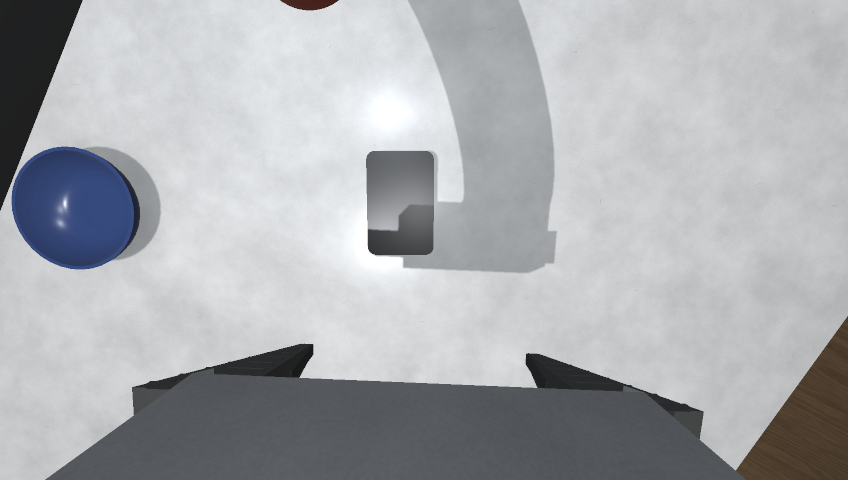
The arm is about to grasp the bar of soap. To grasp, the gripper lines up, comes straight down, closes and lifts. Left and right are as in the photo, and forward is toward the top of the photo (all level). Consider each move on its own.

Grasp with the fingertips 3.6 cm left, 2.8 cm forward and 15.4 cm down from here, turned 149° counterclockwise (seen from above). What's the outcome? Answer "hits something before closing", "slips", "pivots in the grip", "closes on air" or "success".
slips

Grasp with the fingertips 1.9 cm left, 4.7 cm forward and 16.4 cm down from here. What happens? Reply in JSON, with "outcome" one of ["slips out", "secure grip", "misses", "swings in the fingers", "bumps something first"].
{"outcome": "secure grip"}

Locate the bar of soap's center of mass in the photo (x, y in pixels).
(401, 203)

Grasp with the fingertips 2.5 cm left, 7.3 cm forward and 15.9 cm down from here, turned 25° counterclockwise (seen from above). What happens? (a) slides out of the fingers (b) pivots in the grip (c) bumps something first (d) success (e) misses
d

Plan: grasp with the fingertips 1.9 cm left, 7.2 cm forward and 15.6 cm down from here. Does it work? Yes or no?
Yes

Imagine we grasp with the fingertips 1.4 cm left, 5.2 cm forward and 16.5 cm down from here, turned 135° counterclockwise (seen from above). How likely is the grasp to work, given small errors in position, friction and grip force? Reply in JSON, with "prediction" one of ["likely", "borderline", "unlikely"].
{"prediction": "unlikely"}
